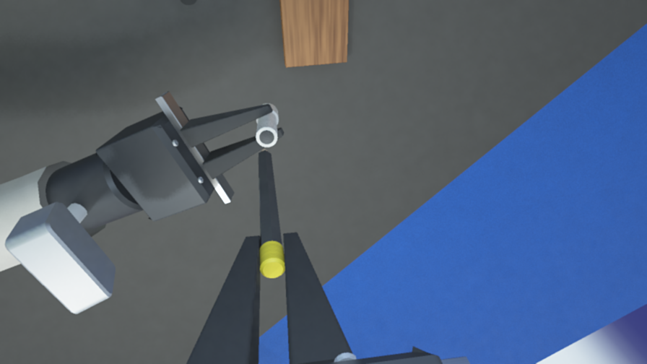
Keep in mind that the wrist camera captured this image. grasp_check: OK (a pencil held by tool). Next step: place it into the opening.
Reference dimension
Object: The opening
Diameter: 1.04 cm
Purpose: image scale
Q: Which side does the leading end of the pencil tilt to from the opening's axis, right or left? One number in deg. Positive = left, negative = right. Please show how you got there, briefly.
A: Leading end at (264, 148)
50 mm back along its center line: (266, 180)
If it were straight, that would be at (262, 181)
The difference has a component of 3.9 px right
At about 1.82 px/mm, that's 3.9 / 1.82 = 2.1 mm
Its tail end leans asin(2.1 / 50) = 2° that way, so its leading end points left
Answer: 2
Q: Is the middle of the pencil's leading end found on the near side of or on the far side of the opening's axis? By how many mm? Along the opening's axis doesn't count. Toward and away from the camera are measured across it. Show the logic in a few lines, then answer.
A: Leading end at (264, 148), opening at (266, 137)
Gap along the axis ≈ 2.7 mm
Pushed straight in, it lands at (264, 147)
Its miss has a component of 10.3 px to the far side
Scale that way ≈ 1.37 px/mm
Offset = 10.3 / 1.37 = 7.5 mm
Answer: 7.5 mm to the far side
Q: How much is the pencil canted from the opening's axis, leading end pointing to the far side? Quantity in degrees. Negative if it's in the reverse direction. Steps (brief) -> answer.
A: If it were straight, the pencil would be seen about 21° from end-on
It's seen about 21° from end-on
Its tail end leans 21 - 21 = 0°
Answer: 0
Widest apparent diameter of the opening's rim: 15 px
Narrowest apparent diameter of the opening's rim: 14 px
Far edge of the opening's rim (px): (266, 144)
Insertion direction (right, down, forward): [-0.13, -0.45, 0.88]
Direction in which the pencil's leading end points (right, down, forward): [-0.18, -0.44, 0.88]
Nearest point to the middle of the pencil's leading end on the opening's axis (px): (266, 138)
